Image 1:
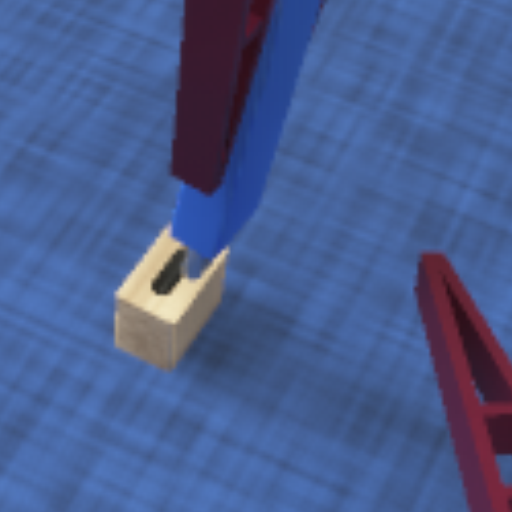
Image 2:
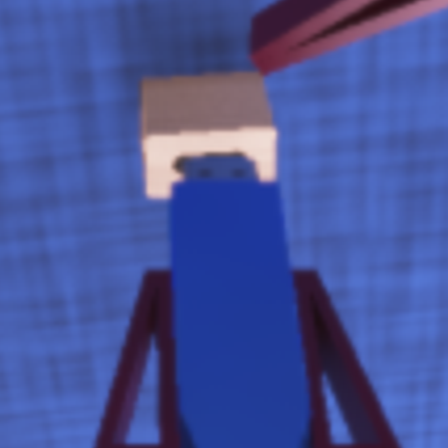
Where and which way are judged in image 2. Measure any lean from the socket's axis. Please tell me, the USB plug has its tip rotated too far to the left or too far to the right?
Too far to the right.

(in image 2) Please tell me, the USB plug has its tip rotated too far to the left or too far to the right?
Too far to the right.

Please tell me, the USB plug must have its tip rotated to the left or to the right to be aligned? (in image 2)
To the left.

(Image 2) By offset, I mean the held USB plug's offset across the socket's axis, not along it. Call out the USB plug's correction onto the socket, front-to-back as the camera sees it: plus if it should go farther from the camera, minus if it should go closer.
+4.1 mm

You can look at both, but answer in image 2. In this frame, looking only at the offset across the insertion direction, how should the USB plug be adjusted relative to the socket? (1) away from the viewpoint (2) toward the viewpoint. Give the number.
1

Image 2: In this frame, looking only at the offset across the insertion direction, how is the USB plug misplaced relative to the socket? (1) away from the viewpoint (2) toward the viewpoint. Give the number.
2

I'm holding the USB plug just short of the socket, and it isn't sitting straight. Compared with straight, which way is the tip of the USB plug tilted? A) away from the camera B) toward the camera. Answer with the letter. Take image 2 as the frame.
A

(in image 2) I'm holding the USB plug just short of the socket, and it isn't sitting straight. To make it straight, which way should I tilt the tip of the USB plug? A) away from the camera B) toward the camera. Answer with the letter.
B

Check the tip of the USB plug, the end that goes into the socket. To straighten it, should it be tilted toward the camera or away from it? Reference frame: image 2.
Toward the camera

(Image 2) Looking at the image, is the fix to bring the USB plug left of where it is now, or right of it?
The fix is to bring it left.

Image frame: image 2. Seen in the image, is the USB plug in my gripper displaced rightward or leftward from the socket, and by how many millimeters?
Rightward, 1.0 mm

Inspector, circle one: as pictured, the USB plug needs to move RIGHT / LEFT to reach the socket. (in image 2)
Left
